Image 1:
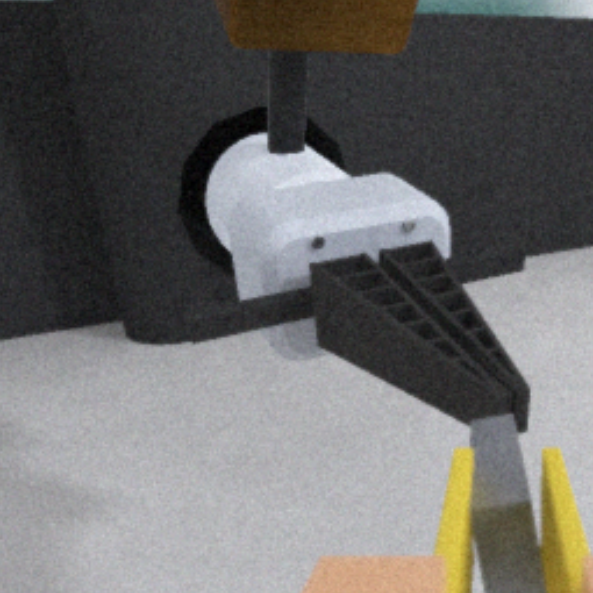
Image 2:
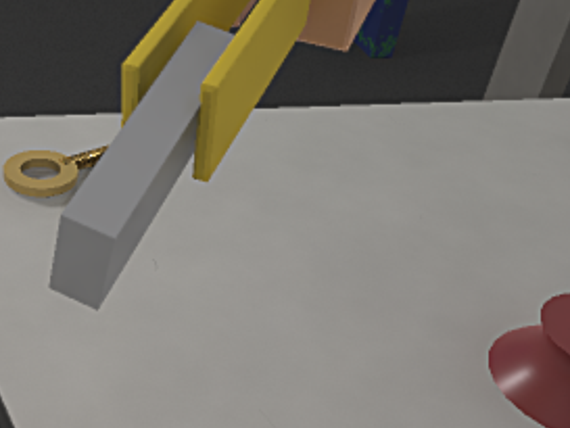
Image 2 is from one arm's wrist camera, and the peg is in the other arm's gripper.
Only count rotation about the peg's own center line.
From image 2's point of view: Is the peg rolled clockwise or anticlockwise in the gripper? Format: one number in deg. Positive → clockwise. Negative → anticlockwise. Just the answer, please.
10

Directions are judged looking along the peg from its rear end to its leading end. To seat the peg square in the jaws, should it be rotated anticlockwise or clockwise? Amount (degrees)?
10° clockwise

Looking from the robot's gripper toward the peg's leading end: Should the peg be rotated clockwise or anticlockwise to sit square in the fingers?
Clockwise
